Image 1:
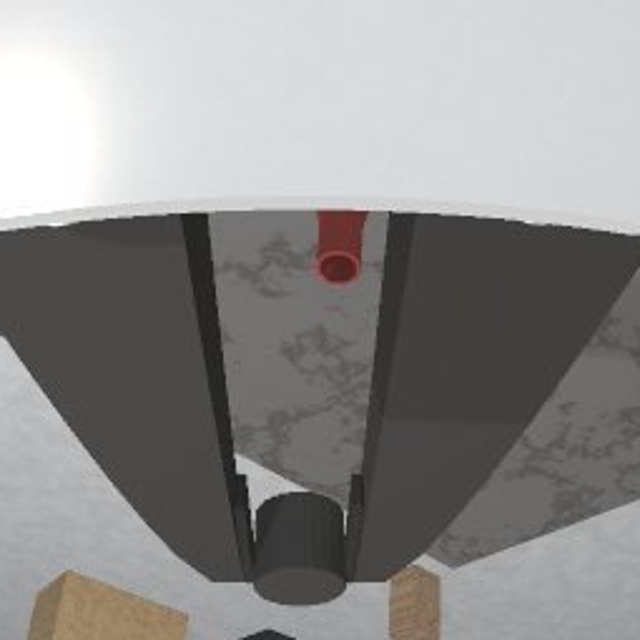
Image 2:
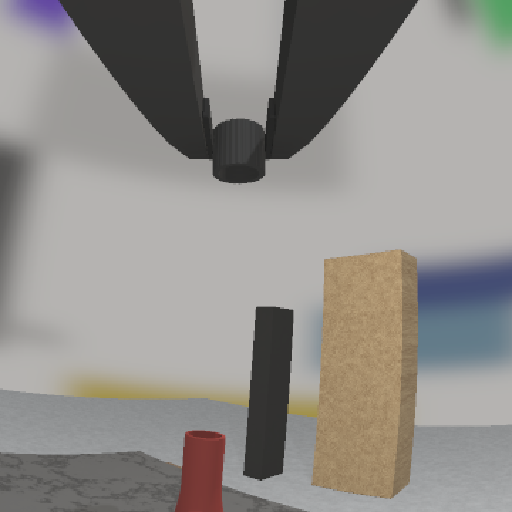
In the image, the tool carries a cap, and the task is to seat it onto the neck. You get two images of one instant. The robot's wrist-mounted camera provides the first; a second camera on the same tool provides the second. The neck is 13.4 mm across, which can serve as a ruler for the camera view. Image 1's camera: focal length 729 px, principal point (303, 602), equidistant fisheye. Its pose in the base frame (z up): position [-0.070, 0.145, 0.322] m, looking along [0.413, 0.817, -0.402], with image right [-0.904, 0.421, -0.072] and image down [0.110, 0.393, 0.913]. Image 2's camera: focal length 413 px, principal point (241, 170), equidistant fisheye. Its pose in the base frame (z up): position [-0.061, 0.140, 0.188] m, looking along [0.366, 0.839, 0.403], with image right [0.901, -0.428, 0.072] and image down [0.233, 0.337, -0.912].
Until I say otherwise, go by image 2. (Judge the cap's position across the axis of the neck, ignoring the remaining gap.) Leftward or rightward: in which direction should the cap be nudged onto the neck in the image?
Leftward
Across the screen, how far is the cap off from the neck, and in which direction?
4.0 mm to the right
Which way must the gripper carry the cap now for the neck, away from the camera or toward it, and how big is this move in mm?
Away from the camera, 8.5 mm.
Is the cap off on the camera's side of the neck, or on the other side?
the camera's side
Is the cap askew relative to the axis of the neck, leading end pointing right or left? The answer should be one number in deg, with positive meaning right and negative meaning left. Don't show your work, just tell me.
4.5
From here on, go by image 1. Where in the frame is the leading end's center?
(299, 515)
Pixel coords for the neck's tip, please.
(338, 268)
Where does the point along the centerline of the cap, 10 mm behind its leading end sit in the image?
(299, 557)
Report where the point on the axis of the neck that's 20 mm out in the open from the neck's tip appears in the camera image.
(335, 314)
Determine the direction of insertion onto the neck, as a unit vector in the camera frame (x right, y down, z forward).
[0.07, -0.91, 0.40]
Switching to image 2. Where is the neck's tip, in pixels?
(205, 434)
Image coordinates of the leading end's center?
(238, 174)
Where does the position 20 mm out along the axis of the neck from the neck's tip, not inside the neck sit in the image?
(209, 377)
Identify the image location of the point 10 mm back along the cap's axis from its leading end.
(238, 148)
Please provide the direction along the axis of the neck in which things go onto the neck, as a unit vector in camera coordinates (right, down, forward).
[-0.07, 0.91, -0.40]
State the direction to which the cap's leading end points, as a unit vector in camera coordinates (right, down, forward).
[0.01, 0.92, -0.40]
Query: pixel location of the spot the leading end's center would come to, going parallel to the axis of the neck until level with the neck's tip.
(217, 441)
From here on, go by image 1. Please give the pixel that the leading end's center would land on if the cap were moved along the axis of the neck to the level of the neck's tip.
(323, 246)
